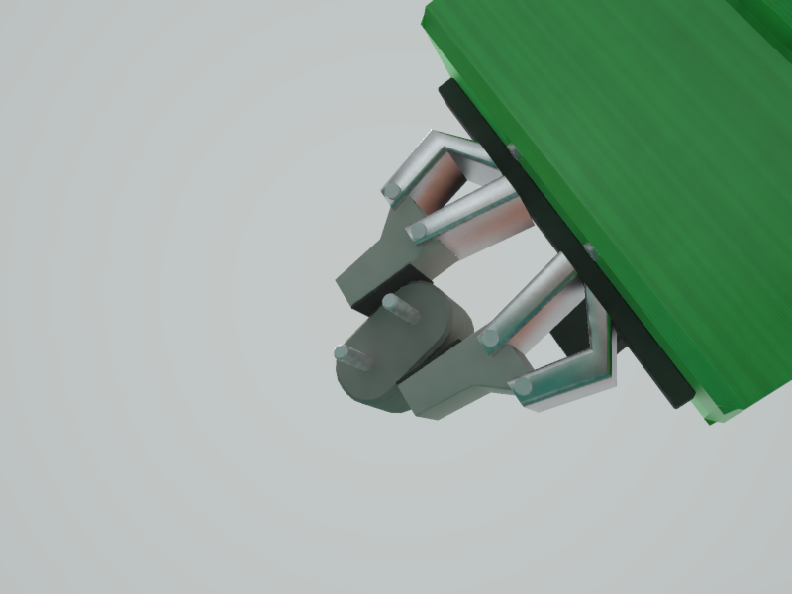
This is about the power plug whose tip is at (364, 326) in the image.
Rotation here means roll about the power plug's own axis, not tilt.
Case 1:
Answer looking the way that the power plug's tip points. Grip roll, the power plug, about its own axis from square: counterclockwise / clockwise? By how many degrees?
clockwise, 11.0°

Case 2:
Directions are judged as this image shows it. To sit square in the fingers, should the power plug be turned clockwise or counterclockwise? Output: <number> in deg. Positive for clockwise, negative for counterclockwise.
11.0

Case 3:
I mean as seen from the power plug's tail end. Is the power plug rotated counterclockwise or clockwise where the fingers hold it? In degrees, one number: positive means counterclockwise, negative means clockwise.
-11.0

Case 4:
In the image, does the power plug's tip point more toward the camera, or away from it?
toward
